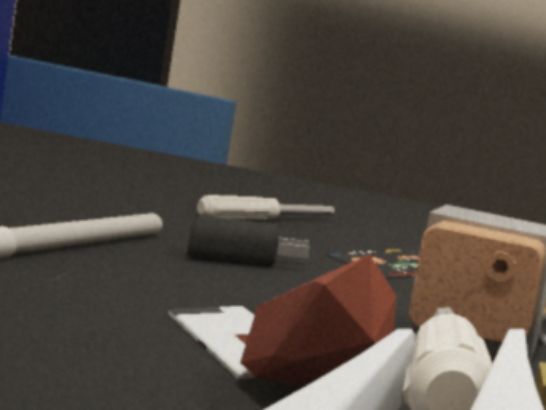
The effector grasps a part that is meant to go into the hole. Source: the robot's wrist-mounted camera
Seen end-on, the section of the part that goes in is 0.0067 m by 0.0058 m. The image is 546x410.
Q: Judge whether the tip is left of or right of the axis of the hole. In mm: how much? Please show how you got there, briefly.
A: Tip at (444, 317), hole at (500, 267)
Gap along the axis ≈ 86.2 mm
Pushed straight in, it lands at (493, 265)
Its miss has a component of 7.0 px left
Scale that way ≈ 2.47 px/mm
Offset = 7.0 / 2.47 = 2.8 mm
So: 2.8 mm left
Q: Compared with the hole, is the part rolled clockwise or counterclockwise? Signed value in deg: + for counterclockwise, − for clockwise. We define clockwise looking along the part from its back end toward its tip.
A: 12
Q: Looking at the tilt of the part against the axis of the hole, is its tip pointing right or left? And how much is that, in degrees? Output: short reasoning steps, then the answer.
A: Tip at (444, 317)
50 mm back along its center line: (447, 347)
If it were straight, that would be at (392, 372)
The difference has a component of 53.0 px right
At about 4.45 px/mm, that's 53.0 / 4.45 = 11.9 mm
Its back end leans asin(11.9 / 50) = 14° that way, so its tip points left
So: 14 degrees left
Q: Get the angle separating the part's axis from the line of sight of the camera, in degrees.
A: 8
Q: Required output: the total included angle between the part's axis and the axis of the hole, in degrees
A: 15
